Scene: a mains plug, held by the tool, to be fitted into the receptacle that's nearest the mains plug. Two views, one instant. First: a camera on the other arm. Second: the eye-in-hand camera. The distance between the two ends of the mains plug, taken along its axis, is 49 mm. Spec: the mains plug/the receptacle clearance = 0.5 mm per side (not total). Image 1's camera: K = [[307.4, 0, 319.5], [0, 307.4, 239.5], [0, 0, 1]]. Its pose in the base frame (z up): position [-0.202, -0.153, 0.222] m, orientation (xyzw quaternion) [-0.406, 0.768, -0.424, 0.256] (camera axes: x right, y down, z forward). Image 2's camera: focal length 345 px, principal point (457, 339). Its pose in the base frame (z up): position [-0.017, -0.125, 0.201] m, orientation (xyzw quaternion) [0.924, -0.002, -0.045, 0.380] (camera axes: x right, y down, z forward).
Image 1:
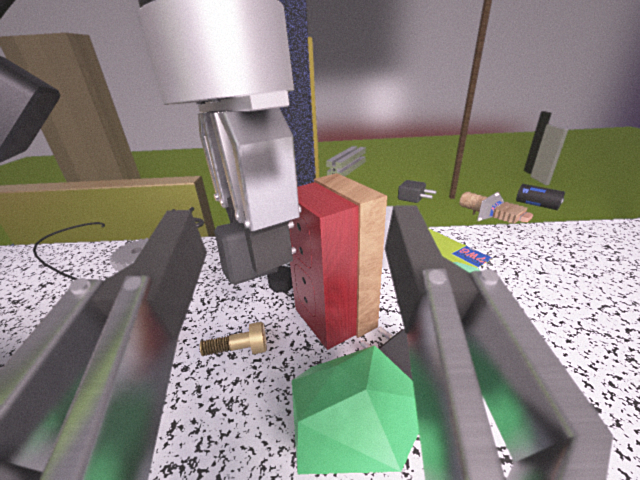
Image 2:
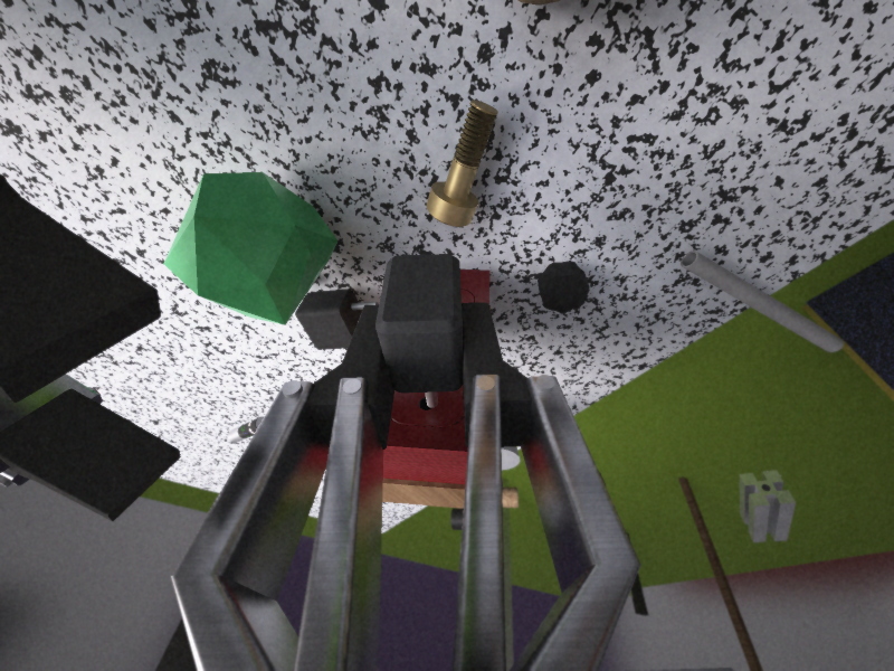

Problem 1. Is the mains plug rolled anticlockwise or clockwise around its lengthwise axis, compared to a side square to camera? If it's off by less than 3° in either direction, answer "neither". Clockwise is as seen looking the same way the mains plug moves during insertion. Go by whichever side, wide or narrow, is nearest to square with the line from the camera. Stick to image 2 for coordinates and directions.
clockwise

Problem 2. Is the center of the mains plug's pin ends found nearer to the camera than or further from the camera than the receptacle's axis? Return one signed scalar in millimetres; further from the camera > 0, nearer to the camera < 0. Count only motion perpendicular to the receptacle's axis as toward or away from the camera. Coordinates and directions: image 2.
-2

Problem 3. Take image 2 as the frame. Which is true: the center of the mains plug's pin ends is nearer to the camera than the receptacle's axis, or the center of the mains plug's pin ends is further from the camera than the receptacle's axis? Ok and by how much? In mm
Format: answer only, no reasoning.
2 mm nearer

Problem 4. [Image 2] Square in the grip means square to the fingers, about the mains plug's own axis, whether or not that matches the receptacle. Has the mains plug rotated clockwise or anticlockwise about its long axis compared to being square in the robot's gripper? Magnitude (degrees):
0°

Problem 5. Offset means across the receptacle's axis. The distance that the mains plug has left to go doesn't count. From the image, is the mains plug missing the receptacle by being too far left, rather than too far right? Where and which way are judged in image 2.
No

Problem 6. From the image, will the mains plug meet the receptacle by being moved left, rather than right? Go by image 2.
Yes

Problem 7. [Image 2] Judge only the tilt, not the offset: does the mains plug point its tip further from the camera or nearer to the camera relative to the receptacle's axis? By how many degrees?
4° further

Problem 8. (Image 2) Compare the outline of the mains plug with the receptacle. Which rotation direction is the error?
Counterclockwise

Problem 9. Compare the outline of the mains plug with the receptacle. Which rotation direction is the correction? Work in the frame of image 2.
Clockwise
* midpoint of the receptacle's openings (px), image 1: (300, 239)
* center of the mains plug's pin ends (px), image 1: (293, 237)
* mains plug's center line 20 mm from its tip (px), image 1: (266, 244)
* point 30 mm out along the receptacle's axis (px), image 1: (259, 252)
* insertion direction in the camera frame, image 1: [0.86, -0.30, 0.42]
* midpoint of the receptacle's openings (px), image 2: (430, 383)
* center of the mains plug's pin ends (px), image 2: (433, 382)
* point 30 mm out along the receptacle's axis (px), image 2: (424, 329)
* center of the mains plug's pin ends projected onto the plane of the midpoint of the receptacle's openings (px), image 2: (433, 387)
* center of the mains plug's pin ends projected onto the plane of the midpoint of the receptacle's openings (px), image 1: (298, 235)

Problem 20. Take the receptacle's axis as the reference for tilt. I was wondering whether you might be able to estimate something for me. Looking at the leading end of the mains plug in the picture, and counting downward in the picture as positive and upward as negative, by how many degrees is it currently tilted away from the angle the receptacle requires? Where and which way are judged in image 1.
+3°
